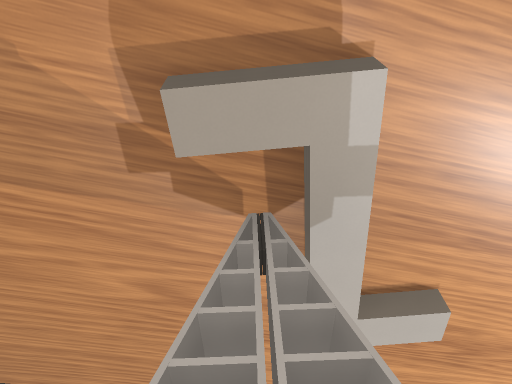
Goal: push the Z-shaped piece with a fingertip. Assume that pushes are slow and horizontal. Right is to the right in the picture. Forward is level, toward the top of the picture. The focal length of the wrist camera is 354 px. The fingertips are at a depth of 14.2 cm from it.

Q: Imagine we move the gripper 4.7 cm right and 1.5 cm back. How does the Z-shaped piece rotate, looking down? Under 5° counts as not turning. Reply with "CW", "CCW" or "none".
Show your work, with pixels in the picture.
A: The push goes from [260, 225] to [368, 250].
In the picture, it goes mostly right.
The center of mass is at [334, 237]. Projected to the push's height, it's at [335, 241].
The push's line passes through the center of mass.
Pushing right, through the center of mass, slides it with almost no turn.
Answer: none
